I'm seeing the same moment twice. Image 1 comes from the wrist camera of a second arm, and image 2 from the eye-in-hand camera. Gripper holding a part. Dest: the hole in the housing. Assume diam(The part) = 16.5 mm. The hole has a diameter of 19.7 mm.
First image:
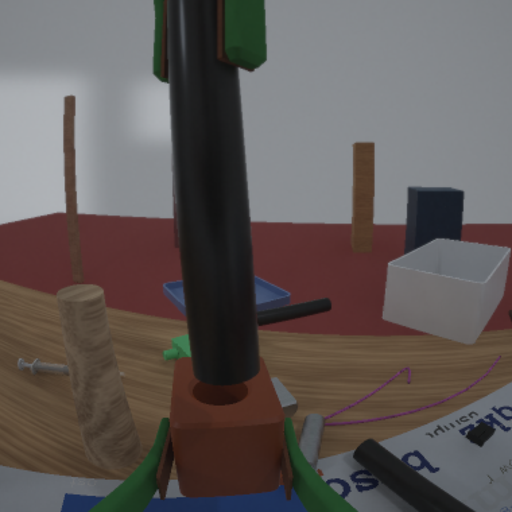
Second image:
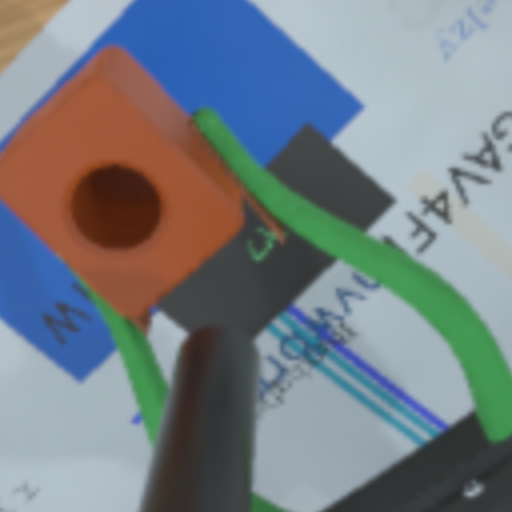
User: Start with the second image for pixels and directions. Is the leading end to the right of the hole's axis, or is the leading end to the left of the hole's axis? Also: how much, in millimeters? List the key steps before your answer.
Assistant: Leading end at (218, 362), hole at (115, 210)
Gap along the axis ≈ 26.7 mm
Pushed straight in, it lands at (218, 308)
Its miss has a component of 113.3 px to the right
Scale that way ≈ 4.69 px/mm
Offset = 113.3 / 4.69 = 24.2 mm
Final answer: right, 24.2 mm
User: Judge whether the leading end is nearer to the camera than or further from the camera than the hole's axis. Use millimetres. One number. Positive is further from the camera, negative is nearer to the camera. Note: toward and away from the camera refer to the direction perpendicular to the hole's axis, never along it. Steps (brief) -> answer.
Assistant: The second image: leading end at (218, 362), hole at (115, 210)
The first image: leading end at (226, 368), hole at (220, 386)
Let g be the gap along the axis, d the offset away from the second image's camera, and s the offset to the right in the second image
s ≈ 24.2 mm
In the second image it looks 23.7 mm out along the axis: 0.33 g + 0.93 d - 0.15 s = 23.7
In the first image it looks 4.6 mm out along the axis: 0.83 g - 0.38 d - 0.41 s = 4.6
Solving: g = 26.6 mm, d = 19.9 mm
Final answer: 19.9
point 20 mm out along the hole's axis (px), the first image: (218, 338)
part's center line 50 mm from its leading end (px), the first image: (209, 162)
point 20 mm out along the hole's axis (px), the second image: (106, 243)
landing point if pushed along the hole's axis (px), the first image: (228, 444)
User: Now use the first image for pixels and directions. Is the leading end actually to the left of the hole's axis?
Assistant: no
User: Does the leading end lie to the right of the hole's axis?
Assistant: yes
